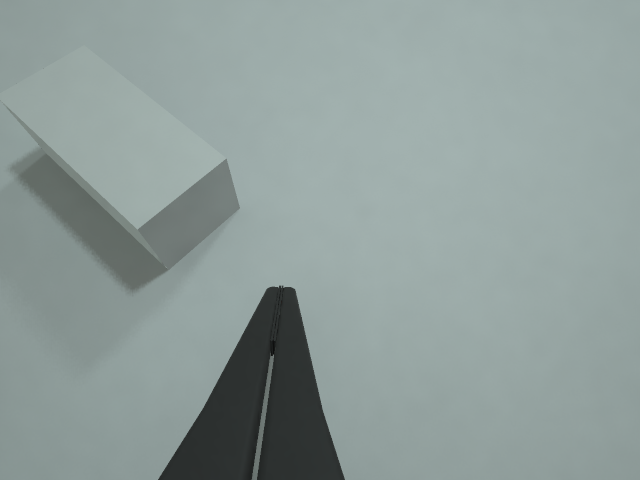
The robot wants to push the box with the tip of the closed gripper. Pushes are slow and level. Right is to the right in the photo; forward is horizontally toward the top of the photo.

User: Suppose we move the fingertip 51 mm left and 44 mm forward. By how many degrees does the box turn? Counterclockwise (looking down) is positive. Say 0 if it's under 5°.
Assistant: 0

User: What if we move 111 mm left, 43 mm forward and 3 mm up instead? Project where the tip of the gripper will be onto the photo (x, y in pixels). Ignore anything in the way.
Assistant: (2, 182)
